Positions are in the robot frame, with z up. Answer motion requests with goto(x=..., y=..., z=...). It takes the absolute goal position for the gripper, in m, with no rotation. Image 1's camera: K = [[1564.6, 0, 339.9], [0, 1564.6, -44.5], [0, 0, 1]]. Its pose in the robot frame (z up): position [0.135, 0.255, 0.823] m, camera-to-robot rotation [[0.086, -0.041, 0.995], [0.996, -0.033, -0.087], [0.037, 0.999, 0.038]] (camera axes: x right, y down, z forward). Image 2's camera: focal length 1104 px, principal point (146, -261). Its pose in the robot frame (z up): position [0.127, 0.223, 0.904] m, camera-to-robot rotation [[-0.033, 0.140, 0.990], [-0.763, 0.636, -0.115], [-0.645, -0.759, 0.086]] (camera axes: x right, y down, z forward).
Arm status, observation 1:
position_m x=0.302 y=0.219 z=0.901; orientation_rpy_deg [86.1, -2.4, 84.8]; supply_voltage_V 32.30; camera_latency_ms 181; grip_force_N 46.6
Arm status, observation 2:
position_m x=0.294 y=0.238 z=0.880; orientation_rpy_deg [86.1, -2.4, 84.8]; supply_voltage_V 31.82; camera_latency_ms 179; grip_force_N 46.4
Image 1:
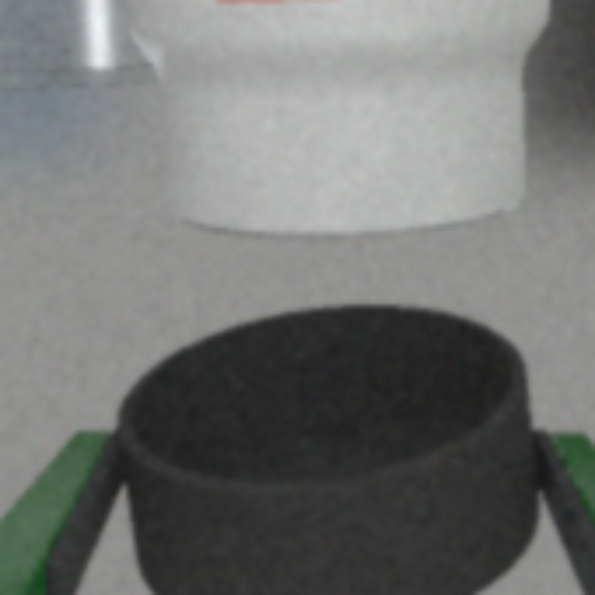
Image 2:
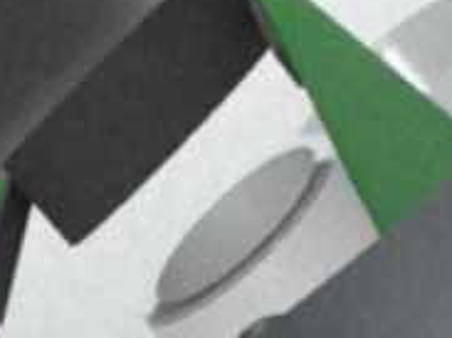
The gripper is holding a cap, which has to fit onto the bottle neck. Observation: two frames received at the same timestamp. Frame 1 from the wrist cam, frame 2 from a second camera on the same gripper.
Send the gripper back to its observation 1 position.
goto(x=0.302, y=0.219, z=0.901)
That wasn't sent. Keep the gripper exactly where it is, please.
goto(x=0.294, y=0.238, z=0.880)
